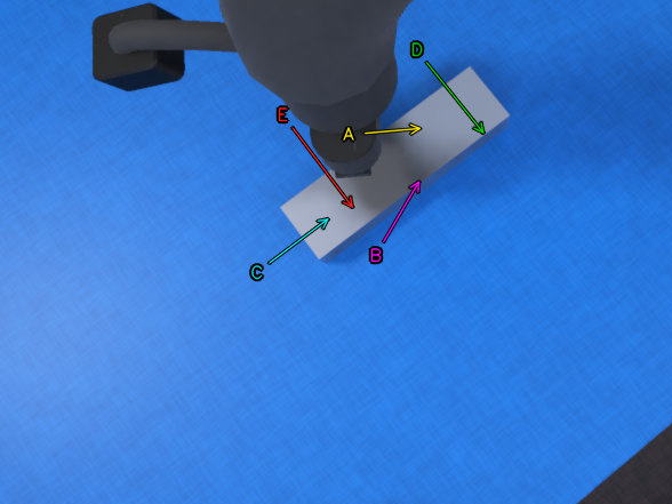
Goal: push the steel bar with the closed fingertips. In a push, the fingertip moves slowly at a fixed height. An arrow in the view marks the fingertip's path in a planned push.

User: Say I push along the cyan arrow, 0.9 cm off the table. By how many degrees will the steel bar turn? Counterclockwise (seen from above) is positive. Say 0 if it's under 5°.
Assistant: 0
